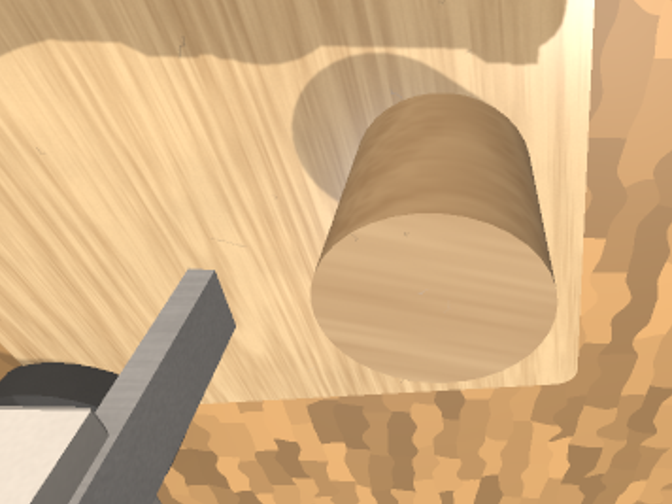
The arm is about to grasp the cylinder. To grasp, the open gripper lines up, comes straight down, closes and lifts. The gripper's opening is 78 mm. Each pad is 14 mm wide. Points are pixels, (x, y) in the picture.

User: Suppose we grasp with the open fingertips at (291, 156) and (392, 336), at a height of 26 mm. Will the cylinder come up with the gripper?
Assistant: No.
